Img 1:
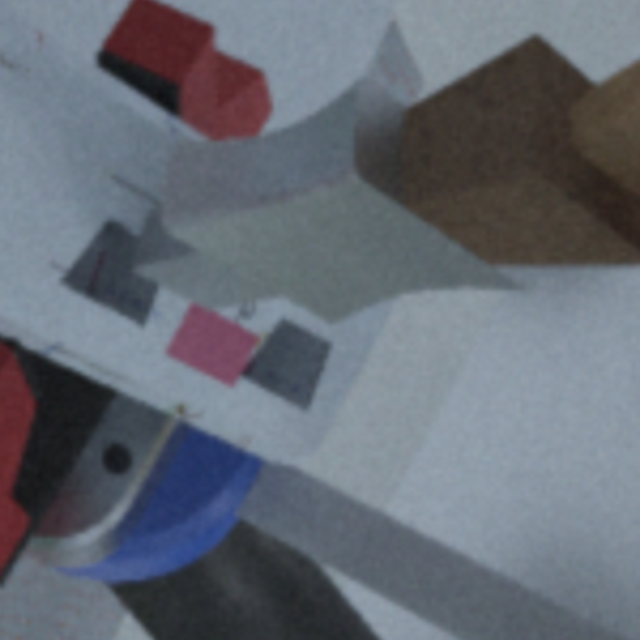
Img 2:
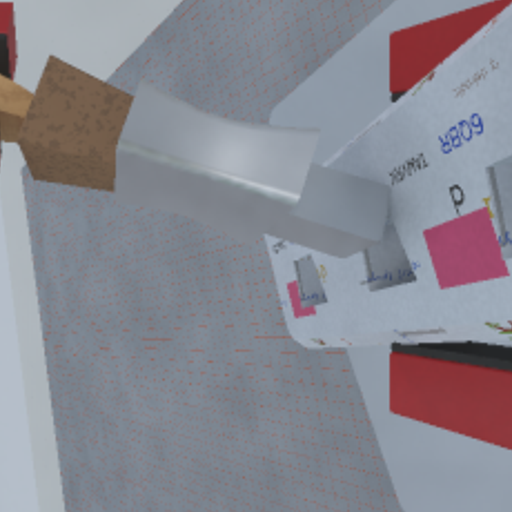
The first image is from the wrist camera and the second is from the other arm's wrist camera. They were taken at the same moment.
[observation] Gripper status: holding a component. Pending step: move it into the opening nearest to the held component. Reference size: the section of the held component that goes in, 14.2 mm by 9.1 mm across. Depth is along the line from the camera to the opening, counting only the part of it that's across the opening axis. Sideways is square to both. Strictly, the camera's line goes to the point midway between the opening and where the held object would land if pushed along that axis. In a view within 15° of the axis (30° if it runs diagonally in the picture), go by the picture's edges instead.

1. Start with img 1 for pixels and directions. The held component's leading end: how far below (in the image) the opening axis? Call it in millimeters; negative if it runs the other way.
-4.3
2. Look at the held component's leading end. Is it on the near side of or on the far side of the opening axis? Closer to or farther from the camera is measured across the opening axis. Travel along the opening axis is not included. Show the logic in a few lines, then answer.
Img 1: leading end at [172, 257], opening at [122, 270]
Img 2: leading end at [370, 224], opening at [382, 254]
Let g be the gap along the axis, d the offset away from img 1's camera, and s the offset downward in img 1
s ≈ -4.3 mm
In img 1 it looks 4.7 mm out along the axis: 0.64 g + 0.77 d + 0.02 s = 4.7
In img 2 it looks 0.6 mm out along the axis: 0.91 g - 0.42 d - 0.05 s = 0.6
Solving: g = 2.4 mm, d = 4.2 mm
Answer: Far side
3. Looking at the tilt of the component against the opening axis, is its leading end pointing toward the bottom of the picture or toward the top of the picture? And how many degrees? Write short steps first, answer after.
Leading end at [172, 257]
50 mm back along its center line: [569, 158]
If it were straight, that would be at [516, 428]
The difference has a component of 271.7 px toward the top of the picture
At about 10.98 px/mm, that's 271.7 / 10.98 = 24.7 mm
Its rear end leans asin(24.7 / 50) = 30° that way, so its leading end points toward the bottom of the picture
Answer: Down, 30 deg
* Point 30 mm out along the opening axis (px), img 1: [288, 361]
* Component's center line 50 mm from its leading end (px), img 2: [57, 127]
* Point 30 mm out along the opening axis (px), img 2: [186, 286]
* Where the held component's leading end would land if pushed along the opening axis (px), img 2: [386, 221]
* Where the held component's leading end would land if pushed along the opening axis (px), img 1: [160, 251]
